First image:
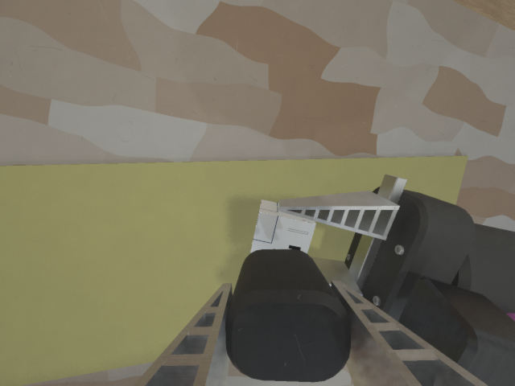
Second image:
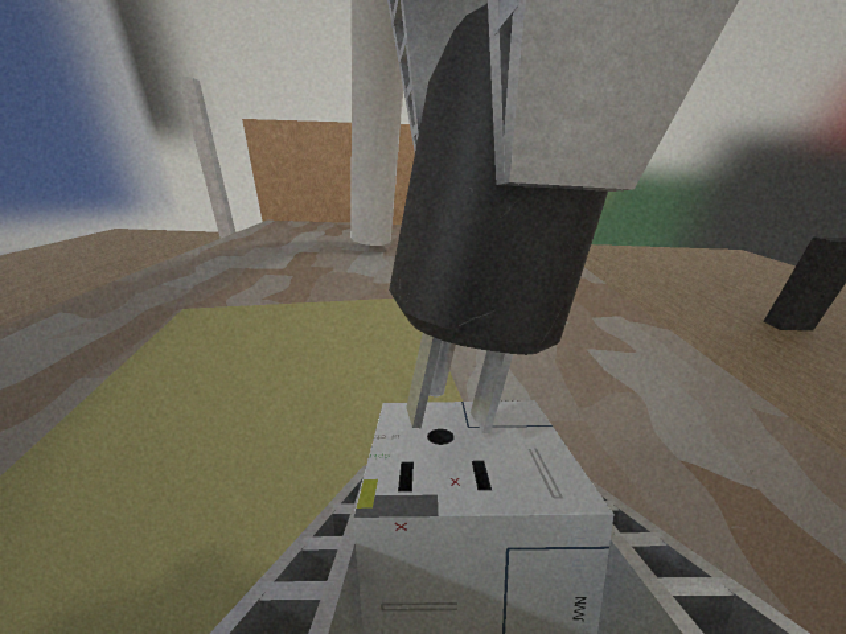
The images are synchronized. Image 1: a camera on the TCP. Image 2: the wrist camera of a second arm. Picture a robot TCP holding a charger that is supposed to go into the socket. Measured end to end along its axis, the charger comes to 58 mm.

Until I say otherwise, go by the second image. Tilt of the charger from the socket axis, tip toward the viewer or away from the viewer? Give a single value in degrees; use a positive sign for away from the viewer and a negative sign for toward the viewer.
-1
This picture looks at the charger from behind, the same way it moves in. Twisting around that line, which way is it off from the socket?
Counterclockwise.
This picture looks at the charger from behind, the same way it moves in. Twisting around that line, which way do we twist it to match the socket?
Clockwise.
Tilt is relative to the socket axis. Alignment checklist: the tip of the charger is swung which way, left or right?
left
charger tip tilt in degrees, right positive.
-13
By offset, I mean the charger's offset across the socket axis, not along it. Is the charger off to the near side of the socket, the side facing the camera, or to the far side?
far
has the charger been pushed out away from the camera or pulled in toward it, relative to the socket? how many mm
pushed out away from the camera, 4.6 mm
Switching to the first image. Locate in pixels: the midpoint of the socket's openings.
x=283, y=255
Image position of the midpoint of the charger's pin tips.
x=276, y=260
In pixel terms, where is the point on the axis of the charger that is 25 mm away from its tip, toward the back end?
x=279, y=282
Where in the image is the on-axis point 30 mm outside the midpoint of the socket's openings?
x=287, y=292
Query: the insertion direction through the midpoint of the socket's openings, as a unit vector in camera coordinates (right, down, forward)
[0.08, -0.25, 0.96]
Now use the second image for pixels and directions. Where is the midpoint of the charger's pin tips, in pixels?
x=439, y=406
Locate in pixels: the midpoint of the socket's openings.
x=442, y=455
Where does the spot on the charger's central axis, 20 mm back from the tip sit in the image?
x=463, y=308
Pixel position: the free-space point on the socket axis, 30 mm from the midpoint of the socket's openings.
x=440, y=295
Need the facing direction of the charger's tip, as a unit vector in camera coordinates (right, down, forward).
[-0.21, 0.95, 0.21]
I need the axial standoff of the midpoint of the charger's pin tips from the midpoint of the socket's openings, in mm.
7.3 mm
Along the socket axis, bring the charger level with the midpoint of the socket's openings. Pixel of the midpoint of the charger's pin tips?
x=440, y=440
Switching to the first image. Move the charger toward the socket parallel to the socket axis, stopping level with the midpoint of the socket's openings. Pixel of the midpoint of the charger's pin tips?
x=276, y=253
